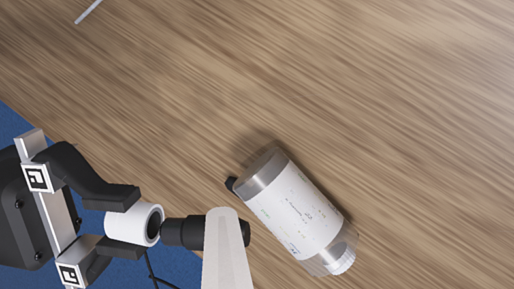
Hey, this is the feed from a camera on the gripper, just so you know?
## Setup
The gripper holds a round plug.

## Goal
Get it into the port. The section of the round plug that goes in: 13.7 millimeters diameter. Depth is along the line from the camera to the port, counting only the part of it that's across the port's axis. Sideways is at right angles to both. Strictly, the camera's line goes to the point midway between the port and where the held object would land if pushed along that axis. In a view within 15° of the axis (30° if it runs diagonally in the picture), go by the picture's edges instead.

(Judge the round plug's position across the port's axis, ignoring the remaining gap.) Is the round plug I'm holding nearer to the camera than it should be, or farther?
It's nearer than it should be.
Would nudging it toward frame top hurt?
No
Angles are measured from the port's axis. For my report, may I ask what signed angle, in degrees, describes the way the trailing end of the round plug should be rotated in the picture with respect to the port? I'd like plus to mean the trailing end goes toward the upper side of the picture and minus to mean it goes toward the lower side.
-8.3°
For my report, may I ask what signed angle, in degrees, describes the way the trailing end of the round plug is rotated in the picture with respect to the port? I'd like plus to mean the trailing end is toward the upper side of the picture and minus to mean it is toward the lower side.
+8.3°
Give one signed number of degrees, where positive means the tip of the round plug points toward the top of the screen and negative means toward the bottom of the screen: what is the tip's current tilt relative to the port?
-8.3
